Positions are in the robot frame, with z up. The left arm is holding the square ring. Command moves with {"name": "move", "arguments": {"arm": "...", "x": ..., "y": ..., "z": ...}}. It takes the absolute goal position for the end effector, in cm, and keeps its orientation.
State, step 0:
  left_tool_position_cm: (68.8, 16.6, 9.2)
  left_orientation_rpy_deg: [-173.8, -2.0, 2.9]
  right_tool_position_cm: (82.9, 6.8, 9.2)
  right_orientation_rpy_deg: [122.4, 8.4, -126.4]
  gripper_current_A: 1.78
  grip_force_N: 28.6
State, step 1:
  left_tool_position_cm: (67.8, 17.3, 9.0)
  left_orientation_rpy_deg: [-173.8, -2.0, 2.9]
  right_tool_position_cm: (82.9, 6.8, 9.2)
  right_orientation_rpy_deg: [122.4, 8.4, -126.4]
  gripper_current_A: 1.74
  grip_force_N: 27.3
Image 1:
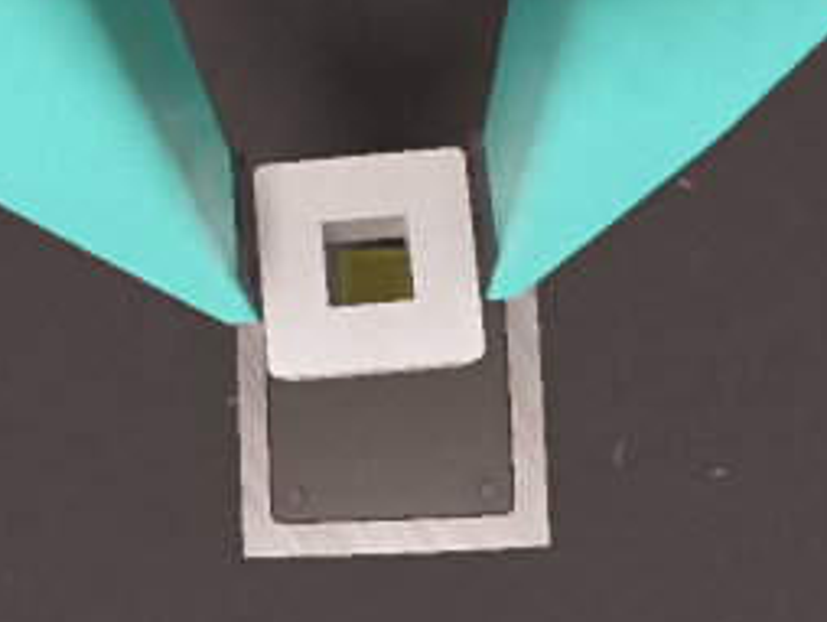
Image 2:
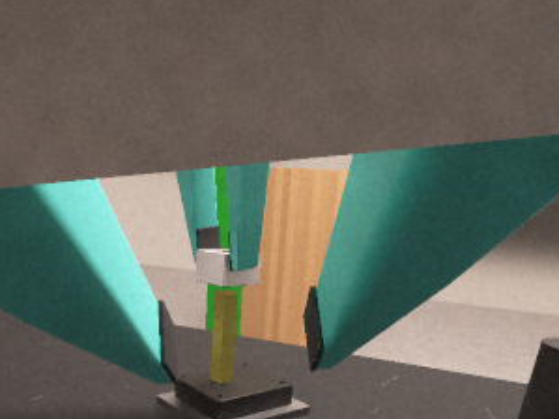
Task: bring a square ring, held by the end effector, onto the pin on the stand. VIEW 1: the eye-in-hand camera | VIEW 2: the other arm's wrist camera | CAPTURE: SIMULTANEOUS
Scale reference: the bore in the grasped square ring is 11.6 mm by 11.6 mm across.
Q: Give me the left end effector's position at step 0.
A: (68.8, 16.6, 9.2)

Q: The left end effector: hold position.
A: {"name": "move", "arguments": {"arm": "left", "x": 67.8, "y": 17.3, "z": 9.0}}
